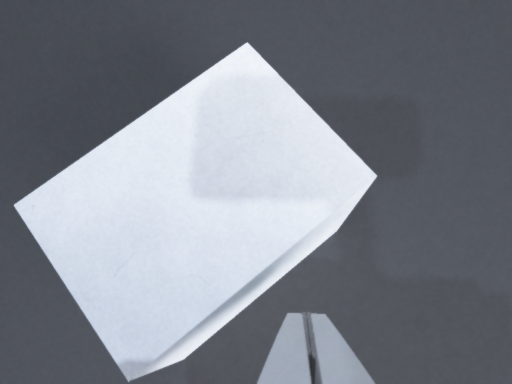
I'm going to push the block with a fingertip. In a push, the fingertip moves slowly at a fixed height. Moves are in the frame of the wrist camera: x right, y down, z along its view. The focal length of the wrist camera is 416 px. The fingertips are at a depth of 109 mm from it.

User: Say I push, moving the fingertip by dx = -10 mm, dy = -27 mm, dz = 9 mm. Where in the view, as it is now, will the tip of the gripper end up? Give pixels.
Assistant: (267, 226)

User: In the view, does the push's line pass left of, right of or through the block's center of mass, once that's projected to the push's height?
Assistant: Right of it

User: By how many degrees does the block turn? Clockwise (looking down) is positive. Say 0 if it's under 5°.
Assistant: -16
